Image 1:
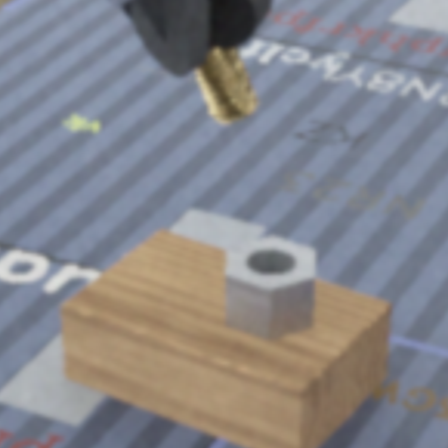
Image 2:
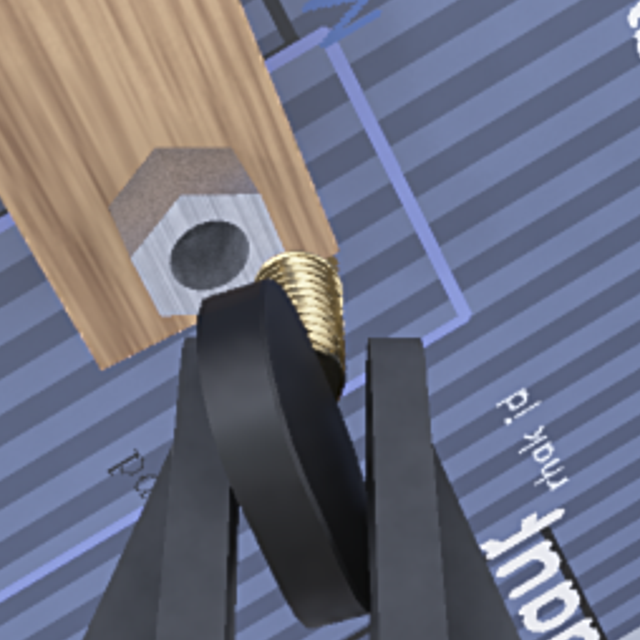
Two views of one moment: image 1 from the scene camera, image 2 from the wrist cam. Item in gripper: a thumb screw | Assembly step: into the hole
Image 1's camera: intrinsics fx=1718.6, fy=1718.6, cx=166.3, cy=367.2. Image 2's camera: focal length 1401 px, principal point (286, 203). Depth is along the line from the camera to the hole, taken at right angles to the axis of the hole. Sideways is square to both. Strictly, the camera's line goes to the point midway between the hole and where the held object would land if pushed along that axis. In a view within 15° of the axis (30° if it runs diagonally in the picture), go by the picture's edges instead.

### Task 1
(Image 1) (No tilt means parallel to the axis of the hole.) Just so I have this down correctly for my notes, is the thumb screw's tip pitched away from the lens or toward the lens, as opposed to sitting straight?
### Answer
Away

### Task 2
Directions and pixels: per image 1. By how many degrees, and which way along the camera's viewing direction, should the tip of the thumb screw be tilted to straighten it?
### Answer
9° toward the camera

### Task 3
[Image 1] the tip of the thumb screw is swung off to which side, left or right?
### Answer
right

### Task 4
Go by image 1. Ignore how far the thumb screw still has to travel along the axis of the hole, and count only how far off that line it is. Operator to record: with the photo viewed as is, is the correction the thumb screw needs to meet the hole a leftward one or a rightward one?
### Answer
Rightward

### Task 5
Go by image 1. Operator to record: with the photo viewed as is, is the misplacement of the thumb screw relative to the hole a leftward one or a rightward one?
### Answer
Leftward

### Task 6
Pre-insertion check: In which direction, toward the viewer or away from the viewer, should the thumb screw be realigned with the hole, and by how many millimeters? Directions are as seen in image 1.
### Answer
Toward the viewer, 9.7 mm

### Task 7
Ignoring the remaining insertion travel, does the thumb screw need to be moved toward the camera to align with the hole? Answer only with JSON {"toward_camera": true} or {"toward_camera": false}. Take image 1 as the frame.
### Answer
{"toward_camera": true}
